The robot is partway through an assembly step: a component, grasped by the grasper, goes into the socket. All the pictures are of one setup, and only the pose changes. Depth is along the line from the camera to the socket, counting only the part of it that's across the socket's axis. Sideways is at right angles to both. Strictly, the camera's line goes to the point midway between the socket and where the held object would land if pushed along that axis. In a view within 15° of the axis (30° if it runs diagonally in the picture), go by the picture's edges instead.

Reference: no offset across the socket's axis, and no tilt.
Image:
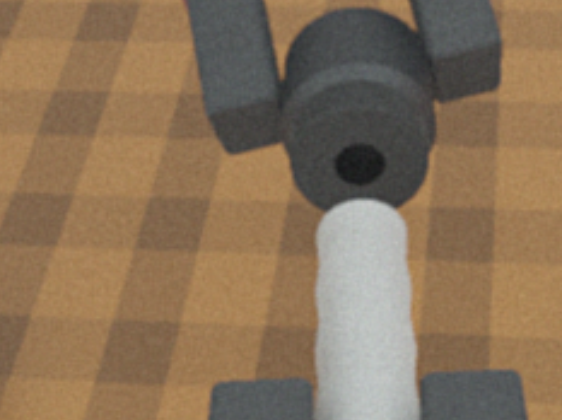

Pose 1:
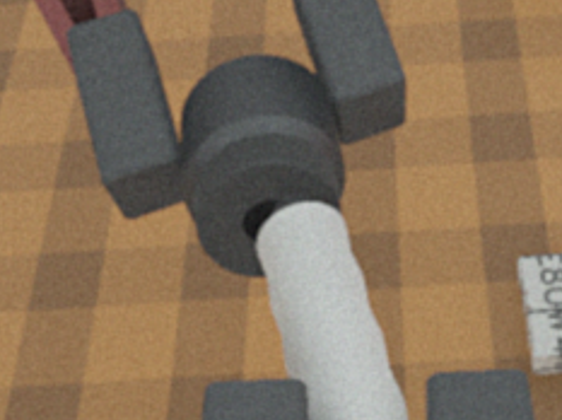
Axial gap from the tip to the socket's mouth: 1.9 mm

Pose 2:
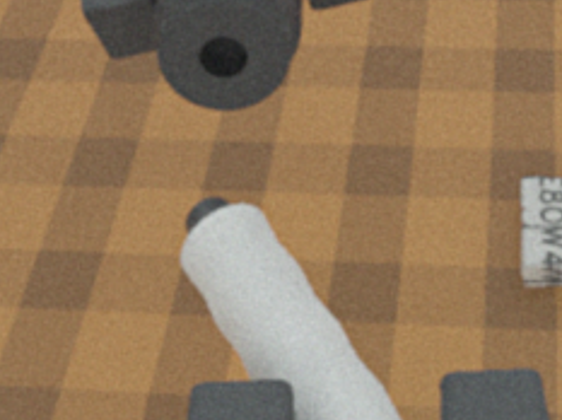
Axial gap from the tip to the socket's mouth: 29.0 mm

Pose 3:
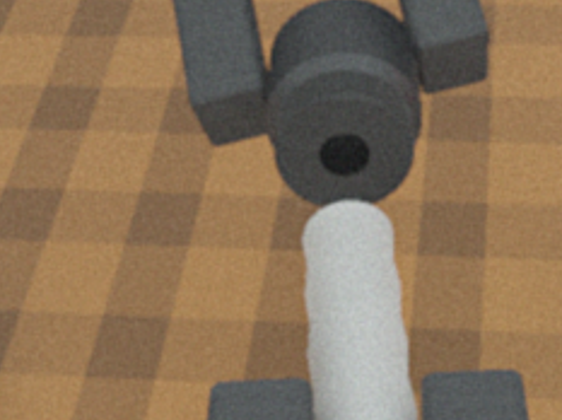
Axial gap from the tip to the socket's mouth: 9.0 mm

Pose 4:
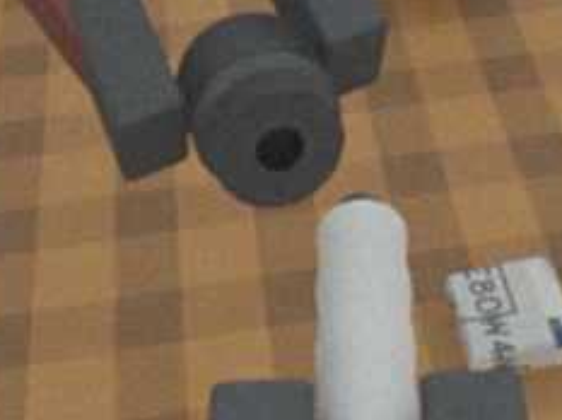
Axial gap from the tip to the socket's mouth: 17.7 mm

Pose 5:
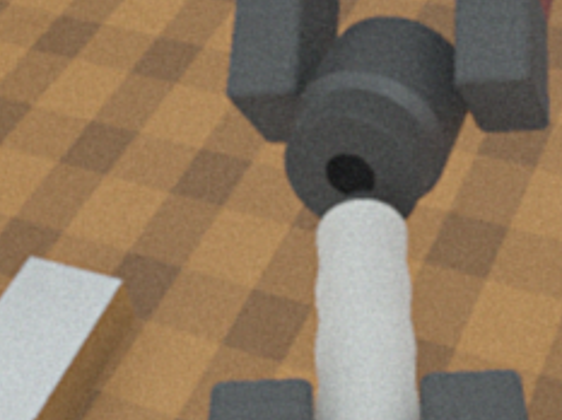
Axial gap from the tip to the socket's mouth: 3.4 mm

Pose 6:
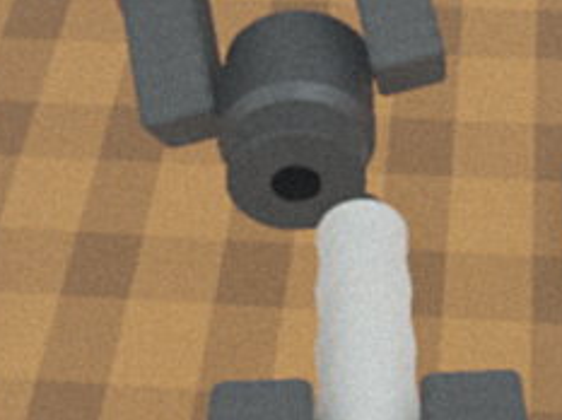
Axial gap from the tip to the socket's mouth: 6.5 mm

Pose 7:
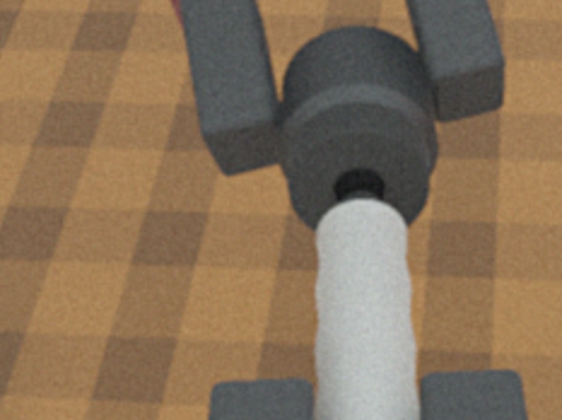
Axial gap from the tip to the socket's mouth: 4.2 mm
